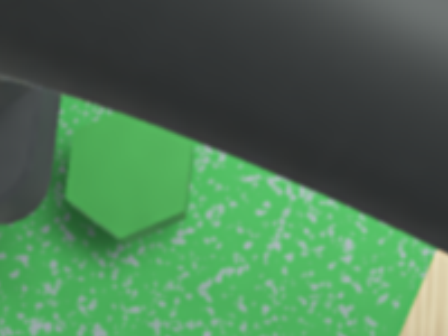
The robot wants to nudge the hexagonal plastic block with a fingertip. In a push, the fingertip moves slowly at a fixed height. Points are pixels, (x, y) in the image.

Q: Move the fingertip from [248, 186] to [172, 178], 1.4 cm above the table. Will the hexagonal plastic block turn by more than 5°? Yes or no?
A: No
